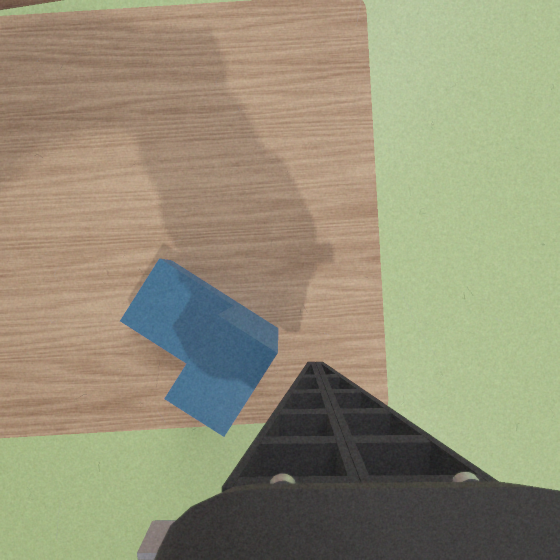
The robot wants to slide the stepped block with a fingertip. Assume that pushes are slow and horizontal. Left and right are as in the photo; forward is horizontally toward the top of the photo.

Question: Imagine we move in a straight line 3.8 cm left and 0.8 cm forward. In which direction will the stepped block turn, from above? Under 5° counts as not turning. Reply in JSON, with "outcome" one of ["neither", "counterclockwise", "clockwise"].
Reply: {"outcome": "neither"}
